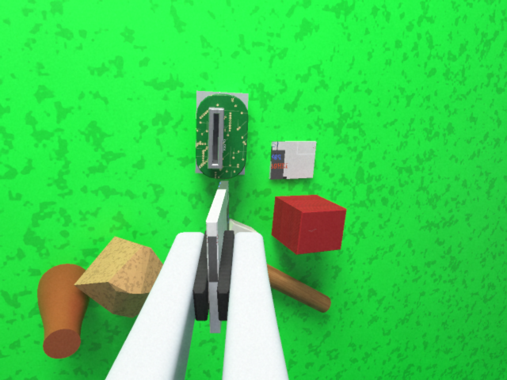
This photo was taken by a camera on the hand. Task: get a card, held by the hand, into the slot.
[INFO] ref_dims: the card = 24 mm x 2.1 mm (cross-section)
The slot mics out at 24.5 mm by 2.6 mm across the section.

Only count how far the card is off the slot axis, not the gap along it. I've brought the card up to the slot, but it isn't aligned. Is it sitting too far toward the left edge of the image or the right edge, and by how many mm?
The right edge, 2.4 mm

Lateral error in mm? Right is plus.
2.4 mm

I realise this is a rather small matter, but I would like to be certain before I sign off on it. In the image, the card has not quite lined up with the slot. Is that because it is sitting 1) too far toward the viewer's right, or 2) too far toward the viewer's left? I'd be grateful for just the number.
1

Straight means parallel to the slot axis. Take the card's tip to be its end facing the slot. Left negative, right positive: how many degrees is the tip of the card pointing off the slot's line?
6°

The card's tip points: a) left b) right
b

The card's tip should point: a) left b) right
a

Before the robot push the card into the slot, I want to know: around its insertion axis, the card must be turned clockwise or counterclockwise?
Clockwise

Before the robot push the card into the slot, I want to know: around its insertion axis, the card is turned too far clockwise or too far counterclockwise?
Too far counterclockwise

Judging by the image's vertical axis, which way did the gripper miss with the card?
Down

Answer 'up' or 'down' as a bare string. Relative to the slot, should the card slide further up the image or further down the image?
up
